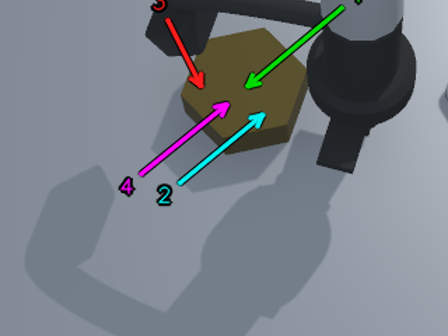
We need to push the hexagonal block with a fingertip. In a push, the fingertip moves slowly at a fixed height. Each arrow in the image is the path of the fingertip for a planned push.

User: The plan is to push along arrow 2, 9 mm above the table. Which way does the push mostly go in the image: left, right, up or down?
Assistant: right

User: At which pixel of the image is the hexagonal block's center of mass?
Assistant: [245, 91]

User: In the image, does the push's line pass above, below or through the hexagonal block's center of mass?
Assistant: Below it

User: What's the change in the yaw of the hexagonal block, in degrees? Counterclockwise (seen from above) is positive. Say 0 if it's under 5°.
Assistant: 35
